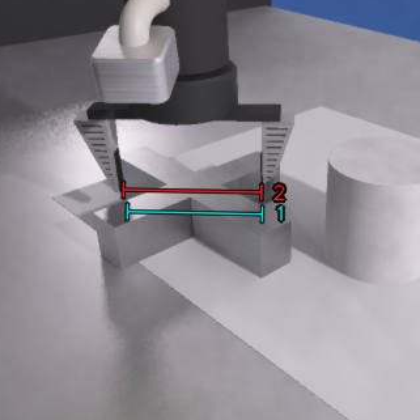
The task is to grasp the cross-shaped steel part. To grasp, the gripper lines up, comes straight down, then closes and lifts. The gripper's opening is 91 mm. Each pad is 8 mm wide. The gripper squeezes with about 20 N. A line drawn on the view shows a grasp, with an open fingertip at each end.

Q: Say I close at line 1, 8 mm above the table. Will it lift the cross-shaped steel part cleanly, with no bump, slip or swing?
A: Yes
